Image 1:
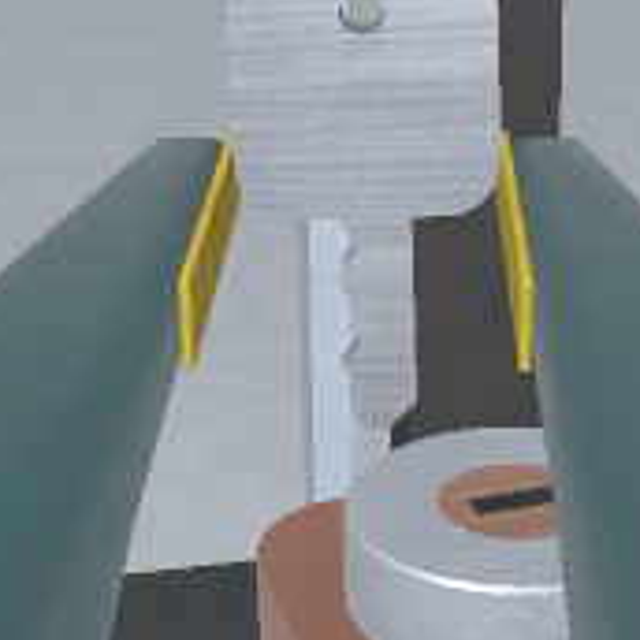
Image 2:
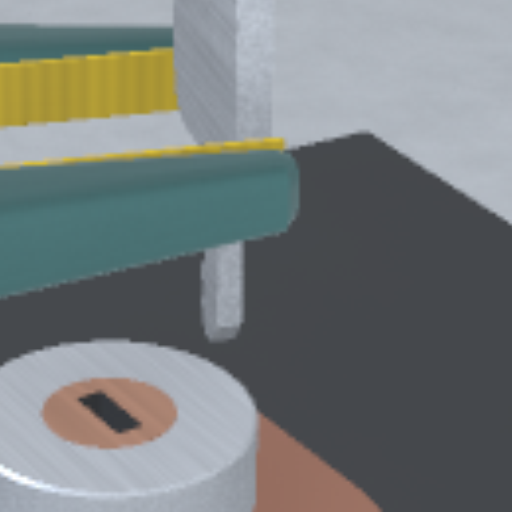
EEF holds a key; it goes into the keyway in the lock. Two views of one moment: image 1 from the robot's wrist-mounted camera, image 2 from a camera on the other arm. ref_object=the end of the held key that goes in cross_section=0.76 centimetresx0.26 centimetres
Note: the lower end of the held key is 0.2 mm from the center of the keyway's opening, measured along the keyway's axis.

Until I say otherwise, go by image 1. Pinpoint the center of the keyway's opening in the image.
x=516, y=500

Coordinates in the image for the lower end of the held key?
x=376, y=423

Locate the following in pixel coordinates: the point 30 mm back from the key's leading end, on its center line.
x=366, y=118

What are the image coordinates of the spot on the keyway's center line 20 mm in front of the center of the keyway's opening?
x=521, y=286

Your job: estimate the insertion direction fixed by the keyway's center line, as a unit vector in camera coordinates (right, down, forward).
[0.00, 0.97, 0.23]

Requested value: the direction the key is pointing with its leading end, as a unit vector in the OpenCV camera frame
[0.03, 0.97, 0.24]

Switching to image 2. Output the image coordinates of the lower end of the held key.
x=219, y=335

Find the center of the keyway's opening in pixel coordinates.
x=109, y=412

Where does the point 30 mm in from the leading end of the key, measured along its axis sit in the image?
x=221, y=72

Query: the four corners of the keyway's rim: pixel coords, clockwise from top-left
x=75, y=398, x=101, y=390, x=143, y=426, x=118, y=434

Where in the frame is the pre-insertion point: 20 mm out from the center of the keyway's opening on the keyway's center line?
x=109, y=234

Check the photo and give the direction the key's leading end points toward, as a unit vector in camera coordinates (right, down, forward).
[0.01, 0.92, 0.40]

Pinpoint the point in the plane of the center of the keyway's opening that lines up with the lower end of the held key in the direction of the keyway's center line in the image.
x=219, y=336

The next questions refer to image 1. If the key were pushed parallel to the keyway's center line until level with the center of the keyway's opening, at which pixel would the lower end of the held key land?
x=376, y=425

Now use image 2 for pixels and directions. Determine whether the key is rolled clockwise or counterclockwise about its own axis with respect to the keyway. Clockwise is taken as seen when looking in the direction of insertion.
Clockwise

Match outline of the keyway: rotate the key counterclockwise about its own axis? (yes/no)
Yes

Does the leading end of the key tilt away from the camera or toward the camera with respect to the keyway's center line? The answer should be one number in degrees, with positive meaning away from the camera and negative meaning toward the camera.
-1

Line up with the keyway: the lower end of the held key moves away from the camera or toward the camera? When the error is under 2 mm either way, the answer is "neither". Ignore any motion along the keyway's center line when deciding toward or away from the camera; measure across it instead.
Toward

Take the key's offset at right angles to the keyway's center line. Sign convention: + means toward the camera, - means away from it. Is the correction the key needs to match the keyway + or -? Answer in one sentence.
The correction is +.

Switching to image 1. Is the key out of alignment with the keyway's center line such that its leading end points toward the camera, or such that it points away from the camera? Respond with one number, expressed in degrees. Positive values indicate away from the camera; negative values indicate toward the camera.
1
